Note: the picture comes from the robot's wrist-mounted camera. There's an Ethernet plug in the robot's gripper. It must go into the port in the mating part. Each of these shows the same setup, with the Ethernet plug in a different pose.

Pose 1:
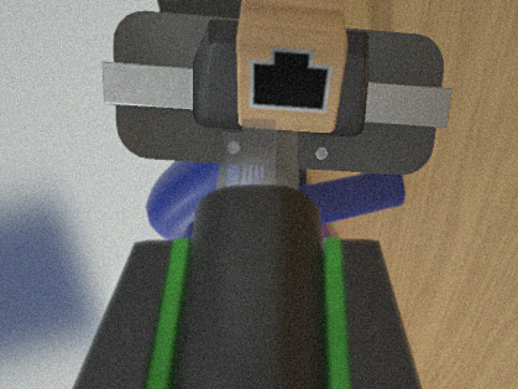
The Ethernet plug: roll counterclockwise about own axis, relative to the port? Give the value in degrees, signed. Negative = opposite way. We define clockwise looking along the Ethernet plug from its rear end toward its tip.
4.6

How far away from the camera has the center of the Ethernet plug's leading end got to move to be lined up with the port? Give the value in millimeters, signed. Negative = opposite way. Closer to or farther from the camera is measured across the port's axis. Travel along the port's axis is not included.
-4.0

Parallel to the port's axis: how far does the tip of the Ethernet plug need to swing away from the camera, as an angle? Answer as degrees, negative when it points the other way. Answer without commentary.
4.2
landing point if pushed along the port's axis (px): (264, 107)

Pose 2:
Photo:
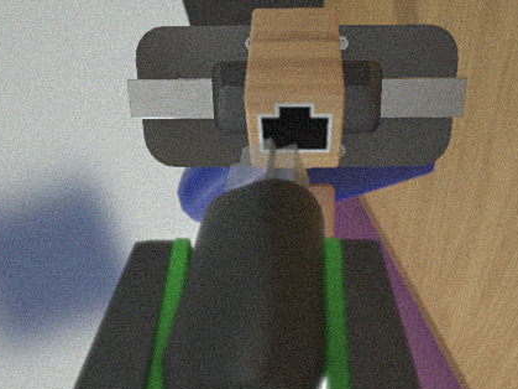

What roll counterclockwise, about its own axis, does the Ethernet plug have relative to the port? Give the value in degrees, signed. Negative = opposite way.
20.0

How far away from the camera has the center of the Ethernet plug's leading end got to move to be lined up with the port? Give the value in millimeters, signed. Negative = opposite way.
1.9

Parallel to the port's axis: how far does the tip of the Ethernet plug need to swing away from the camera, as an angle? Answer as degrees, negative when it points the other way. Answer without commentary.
-12.9
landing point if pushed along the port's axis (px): (272, 124)

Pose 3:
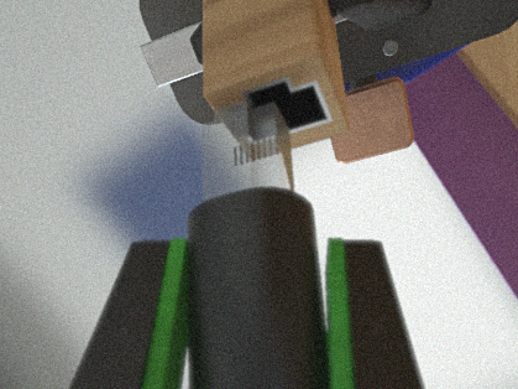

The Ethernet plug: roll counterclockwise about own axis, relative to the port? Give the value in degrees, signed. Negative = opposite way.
-0.3

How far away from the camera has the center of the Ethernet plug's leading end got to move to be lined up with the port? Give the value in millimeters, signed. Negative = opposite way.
-1.6

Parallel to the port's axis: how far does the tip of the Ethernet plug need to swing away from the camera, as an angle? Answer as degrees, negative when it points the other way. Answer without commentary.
2.3
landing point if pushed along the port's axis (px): (246, 124)

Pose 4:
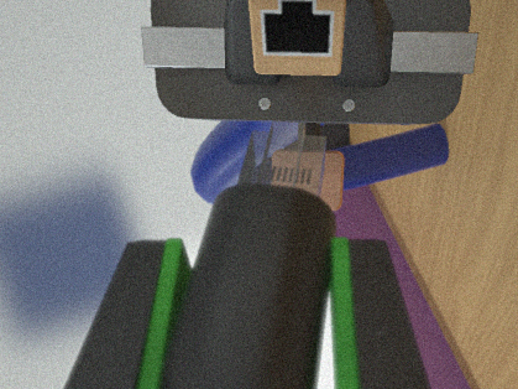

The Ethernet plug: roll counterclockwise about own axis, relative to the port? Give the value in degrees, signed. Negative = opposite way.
0.0

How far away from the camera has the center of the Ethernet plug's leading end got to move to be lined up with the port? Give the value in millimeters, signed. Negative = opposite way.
-3.1
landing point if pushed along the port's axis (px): (297, 49)

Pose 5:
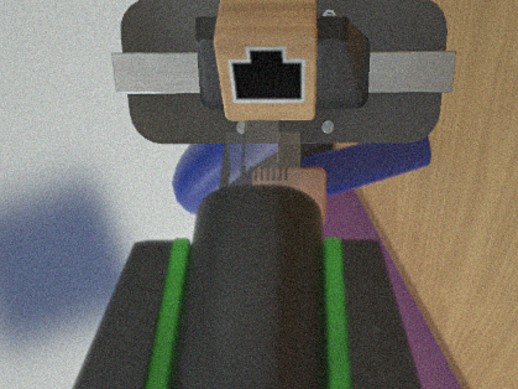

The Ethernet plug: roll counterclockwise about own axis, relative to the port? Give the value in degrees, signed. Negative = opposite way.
0.0

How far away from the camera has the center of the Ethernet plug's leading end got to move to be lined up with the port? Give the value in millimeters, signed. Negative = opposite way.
0.0

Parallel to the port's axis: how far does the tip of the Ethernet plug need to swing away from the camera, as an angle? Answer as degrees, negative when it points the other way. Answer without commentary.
0.0
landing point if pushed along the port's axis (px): (267, 81)

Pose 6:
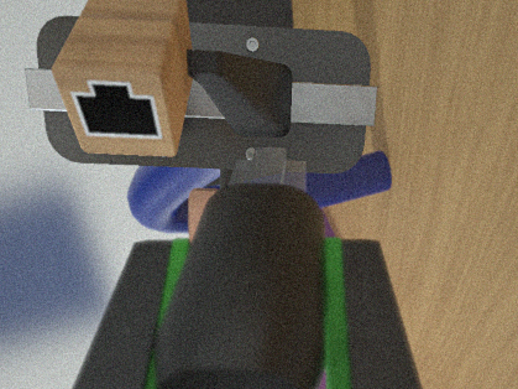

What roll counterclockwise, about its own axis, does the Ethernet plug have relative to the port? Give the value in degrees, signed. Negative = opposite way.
3.5

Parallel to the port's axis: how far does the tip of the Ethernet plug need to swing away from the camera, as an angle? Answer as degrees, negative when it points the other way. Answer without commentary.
-13.5
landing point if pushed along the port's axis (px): (273, 142)
